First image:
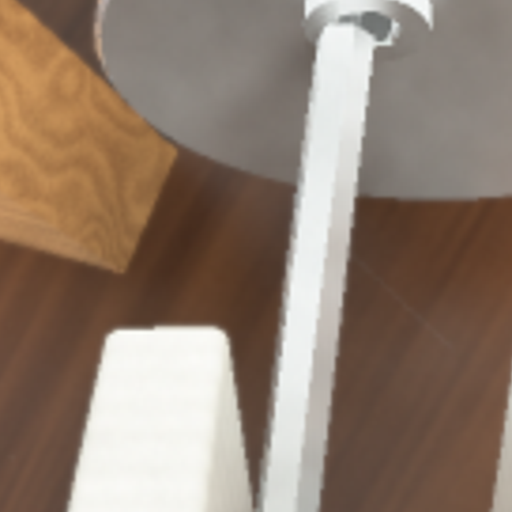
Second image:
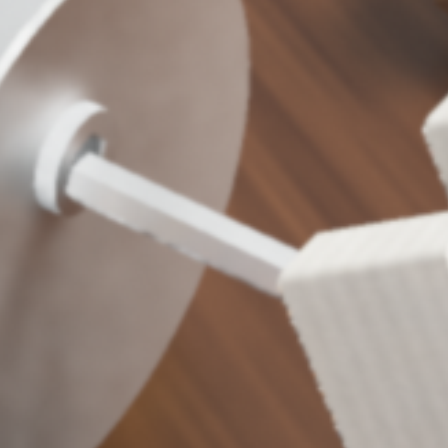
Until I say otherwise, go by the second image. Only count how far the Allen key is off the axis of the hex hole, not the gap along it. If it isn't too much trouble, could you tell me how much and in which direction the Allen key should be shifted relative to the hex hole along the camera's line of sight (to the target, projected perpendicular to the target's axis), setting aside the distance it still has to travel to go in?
0.9 mm away from the camera
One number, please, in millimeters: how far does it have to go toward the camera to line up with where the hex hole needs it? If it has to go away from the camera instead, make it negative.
-0.9 mm
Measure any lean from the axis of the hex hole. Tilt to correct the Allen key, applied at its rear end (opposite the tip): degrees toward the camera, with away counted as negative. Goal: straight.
-2°
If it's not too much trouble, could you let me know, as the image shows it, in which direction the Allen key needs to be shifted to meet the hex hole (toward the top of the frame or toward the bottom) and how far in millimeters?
Toward the top of the frame, 1.2 mm
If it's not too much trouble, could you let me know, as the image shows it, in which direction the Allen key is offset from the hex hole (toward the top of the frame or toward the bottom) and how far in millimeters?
Toward the bottom of the frame, 1.2 mm
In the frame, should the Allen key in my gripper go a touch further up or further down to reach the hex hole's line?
up
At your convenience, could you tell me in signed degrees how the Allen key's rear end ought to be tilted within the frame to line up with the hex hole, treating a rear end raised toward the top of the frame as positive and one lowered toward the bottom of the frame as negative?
+3°
